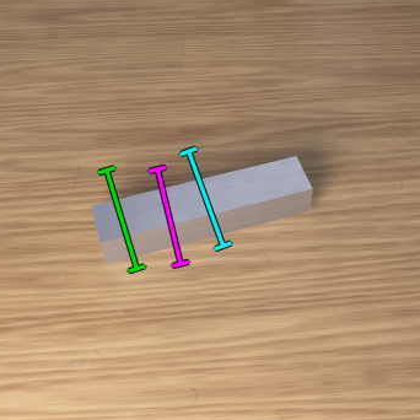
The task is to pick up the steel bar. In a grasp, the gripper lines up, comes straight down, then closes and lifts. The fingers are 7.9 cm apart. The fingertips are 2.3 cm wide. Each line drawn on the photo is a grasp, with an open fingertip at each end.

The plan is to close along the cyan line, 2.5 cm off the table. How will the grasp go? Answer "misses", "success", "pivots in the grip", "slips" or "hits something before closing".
misses
